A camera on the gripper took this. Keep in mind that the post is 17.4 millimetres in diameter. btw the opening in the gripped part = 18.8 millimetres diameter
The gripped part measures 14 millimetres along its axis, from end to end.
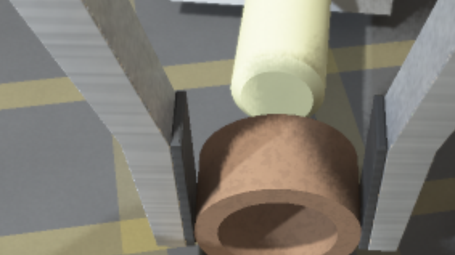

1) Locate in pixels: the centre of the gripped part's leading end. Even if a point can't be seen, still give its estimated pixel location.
(278, 162)
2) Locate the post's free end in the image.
(276, 98)
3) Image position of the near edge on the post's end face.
(279, 71)
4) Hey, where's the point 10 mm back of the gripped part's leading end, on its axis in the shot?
(277, 213)
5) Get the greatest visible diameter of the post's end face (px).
73 px
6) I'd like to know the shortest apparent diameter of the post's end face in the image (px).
53 px
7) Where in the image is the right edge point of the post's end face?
(312, 103)
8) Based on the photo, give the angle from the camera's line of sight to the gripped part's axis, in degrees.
54 degrees
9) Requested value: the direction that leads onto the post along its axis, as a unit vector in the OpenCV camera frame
[0.07, -0.77, 0.64]
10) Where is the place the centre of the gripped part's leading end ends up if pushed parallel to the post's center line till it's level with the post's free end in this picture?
(287, 78)
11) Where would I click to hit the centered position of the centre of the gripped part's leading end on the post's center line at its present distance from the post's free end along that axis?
(267, 182)
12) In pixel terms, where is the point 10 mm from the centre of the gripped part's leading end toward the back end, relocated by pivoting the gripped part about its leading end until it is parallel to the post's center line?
(273, 208)
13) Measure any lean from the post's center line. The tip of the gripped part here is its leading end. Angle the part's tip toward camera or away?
away
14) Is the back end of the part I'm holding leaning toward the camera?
No.
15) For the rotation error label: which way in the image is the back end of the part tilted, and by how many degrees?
Right, 5°
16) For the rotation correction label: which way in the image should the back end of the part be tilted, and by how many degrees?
Left, 5°
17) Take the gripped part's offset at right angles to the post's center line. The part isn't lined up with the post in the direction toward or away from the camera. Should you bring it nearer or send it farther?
Farther
